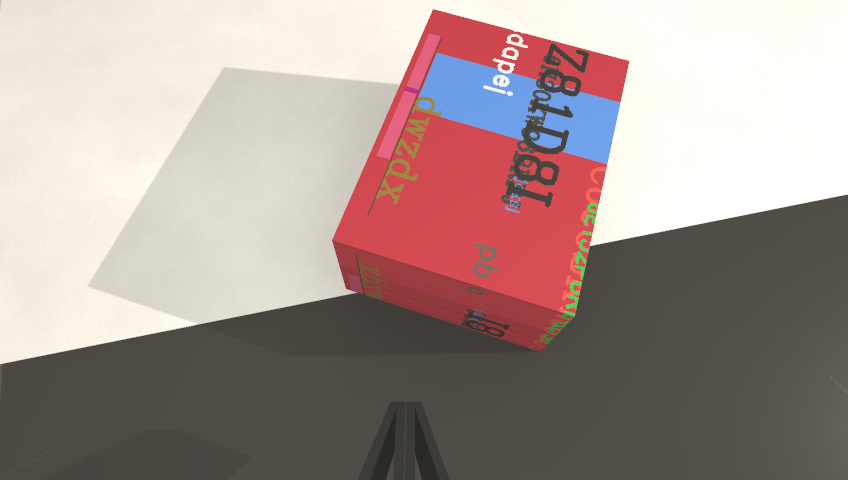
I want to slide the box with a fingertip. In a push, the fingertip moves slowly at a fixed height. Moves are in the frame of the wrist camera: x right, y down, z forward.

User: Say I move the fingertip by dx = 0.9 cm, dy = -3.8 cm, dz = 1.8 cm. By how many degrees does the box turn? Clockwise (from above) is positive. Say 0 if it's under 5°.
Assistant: 0

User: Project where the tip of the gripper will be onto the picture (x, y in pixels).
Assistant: [441, 258]

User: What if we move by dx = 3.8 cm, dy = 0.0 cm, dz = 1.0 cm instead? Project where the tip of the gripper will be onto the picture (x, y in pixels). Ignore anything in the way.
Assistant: [554, 408]

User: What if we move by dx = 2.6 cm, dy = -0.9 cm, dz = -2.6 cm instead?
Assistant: [536, 419]
